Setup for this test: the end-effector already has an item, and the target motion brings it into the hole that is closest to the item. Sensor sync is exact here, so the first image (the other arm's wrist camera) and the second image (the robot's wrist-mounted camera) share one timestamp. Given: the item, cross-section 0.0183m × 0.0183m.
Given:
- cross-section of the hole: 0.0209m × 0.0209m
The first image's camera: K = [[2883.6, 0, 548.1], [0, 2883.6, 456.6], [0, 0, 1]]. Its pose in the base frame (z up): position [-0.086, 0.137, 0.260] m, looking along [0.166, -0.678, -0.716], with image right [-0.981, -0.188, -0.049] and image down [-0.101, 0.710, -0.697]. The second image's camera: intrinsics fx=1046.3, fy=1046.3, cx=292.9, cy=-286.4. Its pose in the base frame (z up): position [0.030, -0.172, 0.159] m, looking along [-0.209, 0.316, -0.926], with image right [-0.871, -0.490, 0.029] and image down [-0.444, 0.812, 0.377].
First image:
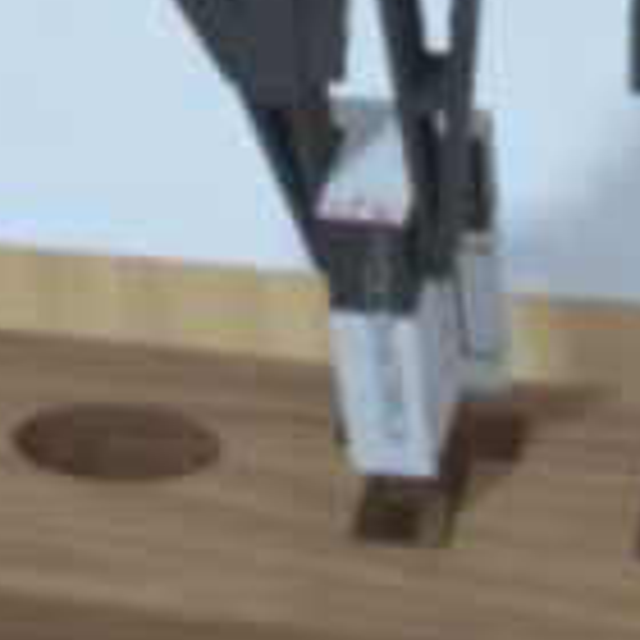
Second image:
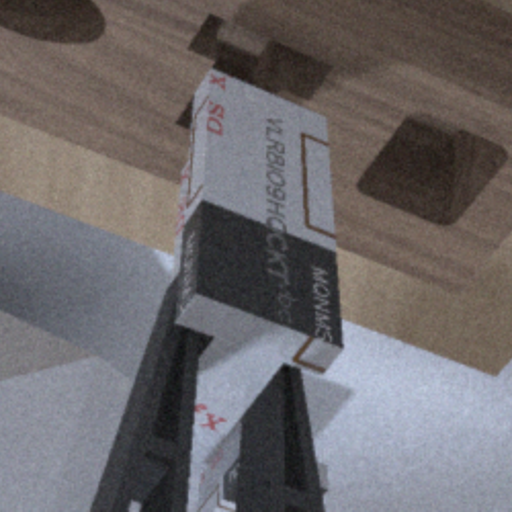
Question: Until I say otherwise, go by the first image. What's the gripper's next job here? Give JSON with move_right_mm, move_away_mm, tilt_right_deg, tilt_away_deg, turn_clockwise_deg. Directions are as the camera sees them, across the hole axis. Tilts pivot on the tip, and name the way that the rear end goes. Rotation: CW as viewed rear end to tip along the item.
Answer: {"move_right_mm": -0.1, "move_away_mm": 0.0, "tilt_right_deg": 0, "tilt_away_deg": 0, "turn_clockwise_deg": 0}
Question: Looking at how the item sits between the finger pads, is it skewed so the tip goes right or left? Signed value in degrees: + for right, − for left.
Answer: -2.0
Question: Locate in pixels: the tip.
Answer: (411, 411)
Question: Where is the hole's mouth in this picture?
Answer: (418, 475)
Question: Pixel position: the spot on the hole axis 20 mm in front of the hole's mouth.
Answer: (403, 342)
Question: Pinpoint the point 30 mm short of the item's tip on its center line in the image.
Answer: (385, 196)
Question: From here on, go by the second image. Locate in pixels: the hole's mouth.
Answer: (238, 89)
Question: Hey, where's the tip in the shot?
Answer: (238, 138)
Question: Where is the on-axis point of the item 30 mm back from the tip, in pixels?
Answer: (232, 333)
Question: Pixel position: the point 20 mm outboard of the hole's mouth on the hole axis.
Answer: (236, 196)
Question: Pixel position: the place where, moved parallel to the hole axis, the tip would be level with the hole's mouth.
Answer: (239, 89)
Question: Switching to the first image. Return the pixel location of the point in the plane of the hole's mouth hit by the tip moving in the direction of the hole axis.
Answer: (419, 474)
